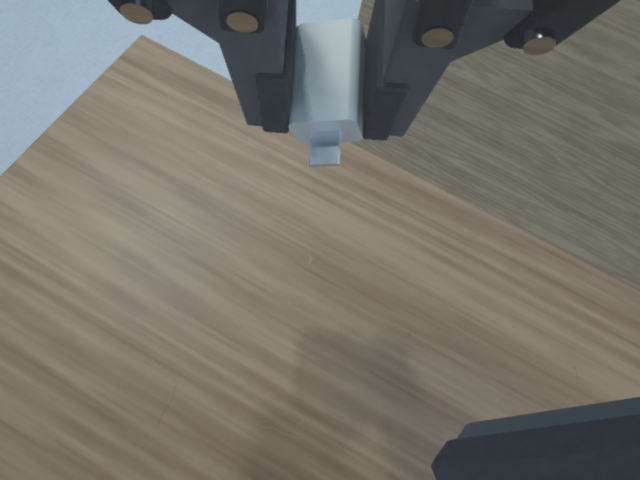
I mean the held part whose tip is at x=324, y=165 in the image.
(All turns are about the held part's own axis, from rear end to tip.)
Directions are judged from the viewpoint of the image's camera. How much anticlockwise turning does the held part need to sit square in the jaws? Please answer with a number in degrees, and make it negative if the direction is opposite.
-16

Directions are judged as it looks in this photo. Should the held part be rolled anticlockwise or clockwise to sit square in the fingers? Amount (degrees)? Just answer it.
Clockwise, 16 deg

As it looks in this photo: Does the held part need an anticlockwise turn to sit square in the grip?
No

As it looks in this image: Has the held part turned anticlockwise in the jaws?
Yes
